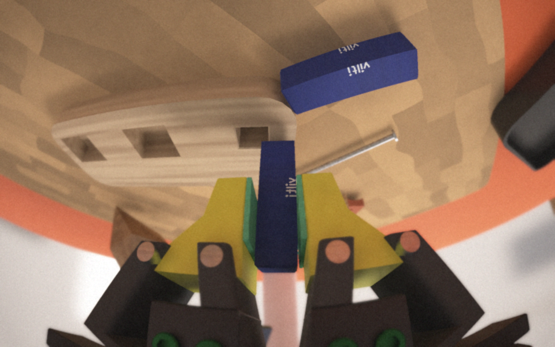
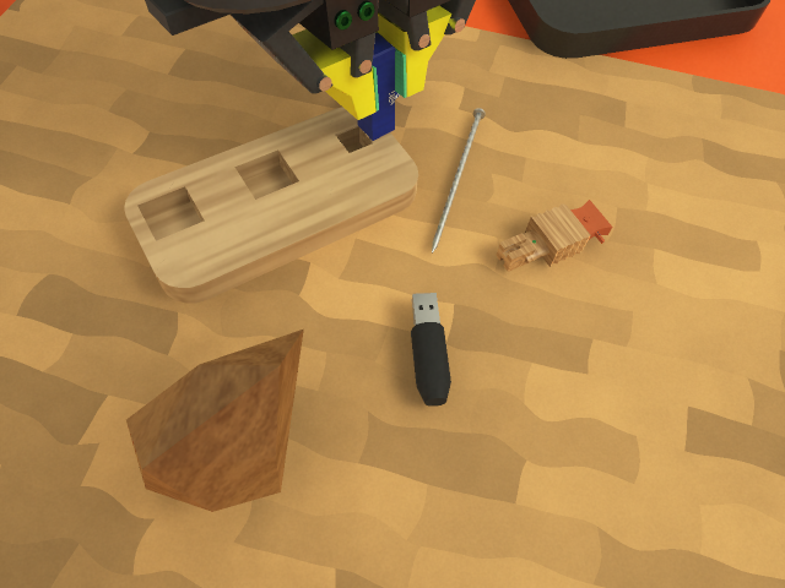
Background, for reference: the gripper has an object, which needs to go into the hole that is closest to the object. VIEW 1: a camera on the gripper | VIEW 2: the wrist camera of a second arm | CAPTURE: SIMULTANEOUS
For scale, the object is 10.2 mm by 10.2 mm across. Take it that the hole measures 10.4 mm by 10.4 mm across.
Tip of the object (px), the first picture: (278, 149)
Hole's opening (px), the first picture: (252, 138)
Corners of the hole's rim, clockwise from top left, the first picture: (234, 128), (268, 127), (268, 147), (238, 148)
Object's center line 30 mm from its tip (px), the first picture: (277, 239)
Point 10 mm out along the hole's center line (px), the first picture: (251, 163)
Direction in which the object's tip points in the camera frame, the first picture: [0.01, -0.84, 0.54]
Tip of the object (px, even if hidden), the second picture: (376, 128)
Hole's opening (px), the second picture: (354, 138)
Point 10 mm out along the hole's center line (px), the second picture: (354, 119)
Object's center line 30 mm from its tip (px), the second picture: (374, 64)
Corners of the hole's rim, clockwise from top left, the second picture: (336, 134), (359, 125), (372, 142), (349, 152)
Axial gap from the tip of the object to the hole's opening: 3.2 mm
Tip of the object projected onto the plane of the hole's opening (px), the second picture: (376, 134)
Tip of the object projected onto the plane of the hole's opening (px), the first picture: (278, 142)
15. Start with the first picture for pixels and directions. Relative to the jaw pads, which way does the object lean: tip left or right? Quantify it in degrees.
Right, 2 degrees
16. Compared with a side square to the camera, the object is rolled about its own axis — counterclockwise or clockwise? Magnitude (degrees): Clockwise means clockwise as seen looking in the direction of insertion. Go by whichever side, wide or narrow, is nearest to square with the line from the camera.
Counterclockwise, 3 degrees
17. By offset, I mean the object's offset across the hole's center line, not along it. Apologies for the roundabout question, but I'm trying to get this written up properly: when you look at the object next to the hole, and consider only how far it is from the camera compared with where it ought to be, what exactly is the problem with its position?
It's too far from the camera
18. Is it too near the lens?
No
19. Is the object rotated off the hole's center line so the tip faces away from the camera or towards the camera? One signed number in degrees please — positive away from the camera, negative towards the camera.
1
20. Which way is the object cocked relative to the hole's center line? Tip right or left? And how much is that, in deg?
Right, 2 degrees
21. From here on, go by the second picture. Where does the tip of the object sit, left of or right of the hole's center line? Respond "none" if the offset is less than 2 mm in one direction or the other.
Right
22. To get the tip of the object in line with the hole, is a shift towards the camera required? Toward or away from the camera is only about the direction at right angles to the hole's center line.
Yes
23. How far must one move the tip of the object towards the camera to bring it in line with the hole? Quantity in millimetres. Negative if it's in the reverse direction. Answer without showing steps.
2.6
